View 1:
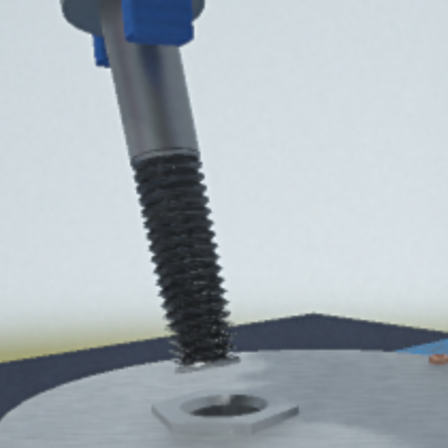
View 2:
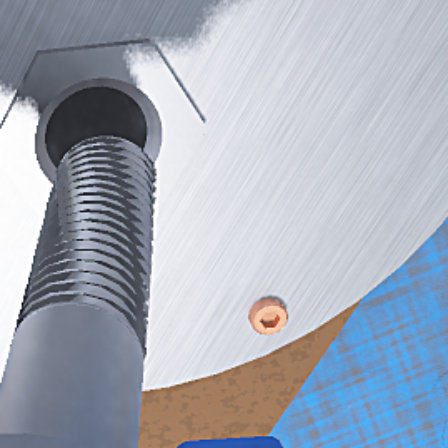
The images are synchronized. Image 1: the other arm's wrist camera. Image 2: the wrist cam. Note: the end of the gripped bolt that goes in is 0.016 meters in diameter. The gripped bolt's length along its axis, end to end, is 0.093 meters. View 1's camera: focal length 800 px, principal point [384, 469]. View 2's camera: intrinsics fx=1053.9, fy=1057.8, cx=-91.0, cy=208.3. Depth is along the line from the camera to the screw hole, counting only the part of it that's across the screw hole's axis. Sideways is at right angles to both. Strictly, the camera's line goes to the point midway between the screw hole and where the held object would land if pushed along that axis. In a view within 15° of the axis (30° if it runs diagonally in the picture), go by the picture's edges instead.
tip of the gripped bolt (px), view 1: [208, 368]
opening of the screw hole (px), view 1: [224, 405]
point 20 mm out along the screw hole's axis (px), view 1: [219, 320]
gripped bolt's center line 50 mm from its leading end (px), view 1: [162, 145]
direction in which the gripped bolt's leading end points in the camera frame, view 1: [0.17, 0.98, 0.14]
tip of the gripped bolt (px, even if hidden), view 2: [106, 180]
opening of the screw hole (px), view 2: [98, 140]
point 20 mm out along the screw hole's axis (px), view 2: [123, 187]
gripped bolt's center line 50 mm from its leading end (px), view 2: [73, 375]
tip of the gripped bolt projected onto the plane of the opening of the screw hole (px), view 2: [96, 159]
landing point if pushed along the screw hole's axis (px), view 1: [210, 406]

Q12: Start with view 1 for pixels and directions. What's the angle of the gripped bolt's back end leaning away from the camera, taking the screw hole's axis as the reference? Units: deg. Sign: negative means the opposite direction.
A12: 13

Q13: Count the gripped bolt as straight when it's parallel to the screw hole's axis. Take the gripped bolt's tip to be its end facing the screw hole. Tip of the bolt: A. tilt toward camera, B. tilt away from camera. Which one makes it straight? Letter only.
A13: B

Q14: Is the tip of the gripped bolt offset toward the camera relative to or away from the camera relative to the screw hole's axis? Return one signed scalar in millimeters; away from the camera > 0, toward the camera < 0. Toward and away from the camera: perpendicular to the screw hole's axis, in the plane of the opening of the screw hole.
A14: -0.6

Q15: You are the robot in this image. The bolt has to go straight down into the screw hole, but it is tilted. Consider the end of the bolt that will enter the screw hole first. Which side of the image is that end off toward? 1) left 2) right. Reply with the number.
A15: 2

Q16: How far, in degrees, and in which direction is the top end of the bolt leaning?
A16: 7° to the left
